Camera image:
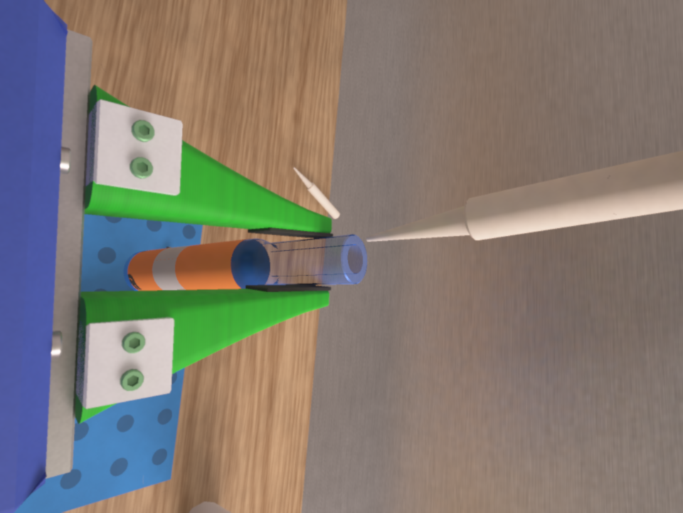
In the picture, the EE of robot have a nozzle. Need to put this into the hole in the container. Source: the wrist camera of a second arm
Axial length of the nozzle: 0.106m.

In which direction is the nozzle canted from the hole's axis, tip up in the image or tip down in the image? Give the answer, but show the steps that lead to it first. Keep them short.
Tip at (367, 239)
50 mm back along its center line: (520, 210)
If it were straight, that would be at (525, 224)
The difference has a component of 13.7 px up in the image
At about 3.68 px/mm, that's 13.7 / 3.68 = 3.7 mm
Its back end leans asin(3.7 / 50) = 4° that way, so its tip points down in the image
So: Down
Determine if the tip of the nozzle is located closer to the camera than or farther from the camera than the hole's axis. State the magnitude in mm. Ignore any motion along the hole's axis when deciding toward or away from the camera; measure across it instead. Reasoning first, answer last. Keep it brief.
Tip at (367, 239), hole at (355, 259)
Gap along the axis ≈ 0.3 mm
Pushed straight in, it lands at (367, 239)
Its miss has a component of 13.1 px farther from the camera
Scale that way ≈ 1.48 px/mm
Offset = 13.1 / 1.48 = 8.9 mm
So: 8.9 mm farther
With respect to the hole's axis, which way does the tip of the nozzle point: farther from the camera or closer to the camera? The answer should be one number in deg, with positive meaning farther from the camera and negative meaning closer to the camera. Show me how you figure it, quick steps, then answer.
Tip at (367, 239)
50 mm back along its center line: (520, 210)
If it were straight, that would be at (525, 224)
The difference has a component of 2.4 px closer to the camera
At about 0.56 px/mm, that's 2.4 / 0.56 = 4.3 mm
Its back end leans asin(4.3 / 50) = 5° that way, so its tip points farther from the camera
So: 5
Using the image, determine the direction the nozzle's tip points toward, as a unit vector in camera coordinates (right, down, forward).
[-0.78, 0.12, 0.62]
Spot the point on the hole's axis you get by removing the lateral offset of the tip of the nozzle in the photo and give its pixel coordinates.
(356, 258)
